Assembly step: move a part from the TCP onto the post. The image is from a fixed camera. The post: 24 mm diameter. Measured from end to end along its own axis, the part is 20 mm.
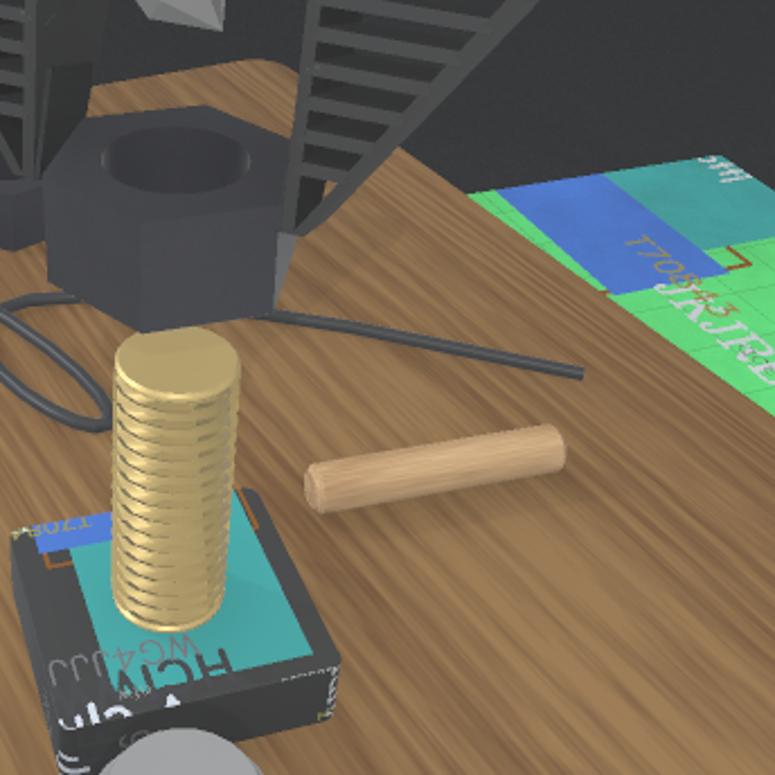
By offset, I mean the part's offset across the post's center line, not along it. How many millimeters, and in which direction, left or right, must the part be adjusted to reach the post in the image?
1.1 mm, right
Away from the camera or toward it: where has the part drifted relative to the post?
Toward it
